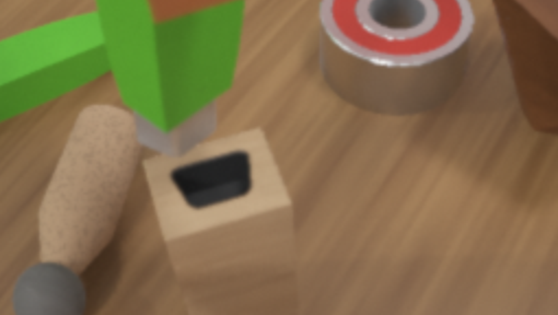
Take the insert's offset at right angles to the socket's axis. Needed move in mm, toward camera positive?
3.0 mm
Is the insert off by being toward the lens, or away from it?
Away from the lens, 3.0 mm.
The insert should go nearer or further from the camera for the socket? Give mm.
Nearer, 3.0 mm.
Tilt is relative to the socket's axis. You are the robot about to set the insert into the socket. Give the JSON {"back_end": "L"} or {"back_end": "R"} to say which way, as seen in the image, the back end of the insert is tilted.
{"back_end": "R"}
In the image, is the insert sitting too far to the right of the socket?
No
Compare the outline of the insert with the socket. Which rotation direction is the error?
Counterclockwise
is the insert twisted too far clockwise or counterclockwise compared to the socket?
counterclockwise
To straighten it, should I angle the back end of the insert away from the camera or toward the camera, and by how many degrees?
Toward the camera, 3 degrees
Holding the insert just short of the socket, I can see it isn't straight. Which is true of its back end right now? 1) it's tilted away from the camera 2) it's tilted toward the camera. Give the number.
1
